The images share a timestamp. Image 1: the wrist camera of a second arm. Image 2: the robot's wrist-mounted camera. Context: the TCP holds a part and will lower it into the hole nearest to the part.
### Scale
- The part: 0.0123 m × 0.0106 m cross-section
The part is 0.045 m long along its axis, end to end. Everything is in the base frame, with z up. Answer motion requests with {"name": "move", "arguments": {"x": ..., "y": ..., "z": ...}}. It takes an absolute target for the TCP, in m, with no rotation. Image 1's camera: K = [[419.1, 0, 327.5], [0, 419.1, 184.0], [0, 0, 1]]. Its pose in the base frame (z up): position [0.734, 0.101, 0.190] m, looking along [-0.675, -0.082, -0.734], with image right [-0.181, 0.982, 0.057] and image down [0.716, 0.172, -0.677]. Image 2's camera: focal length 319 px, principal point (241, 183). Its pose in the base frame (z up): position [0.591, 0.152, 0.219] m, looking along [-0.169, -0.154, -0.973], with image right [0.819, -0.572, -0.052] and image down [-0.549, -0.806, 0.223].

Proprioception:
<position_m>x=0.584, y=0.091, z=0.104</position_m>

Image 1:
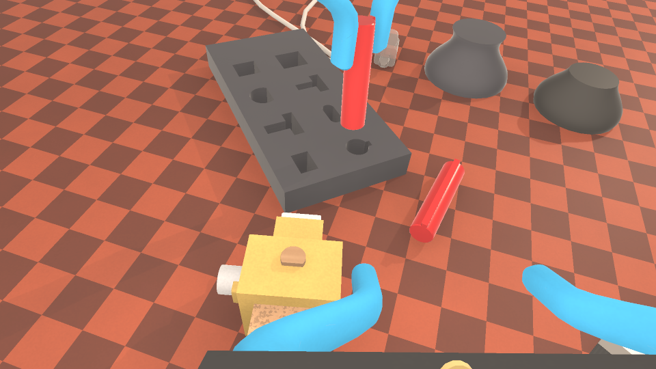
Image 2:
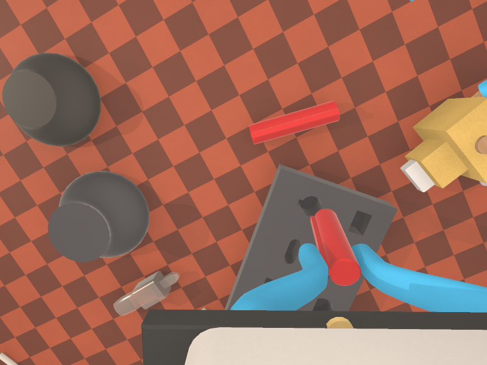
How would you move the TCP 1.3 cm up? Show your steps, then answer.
Now at x=0.584, y=0.091, z=0.104
Move by x=0.000, y=0.000, z=0.013
x: 0.584 + 0.000 = 0.584
y: 0.091 + 0.000 = 0.091
z: 0.104 + 0.013 = 0.117
Final answer: {"name": "move", "arguments": {"x": 0.584, "y": 0.091, "z": 0.117}}
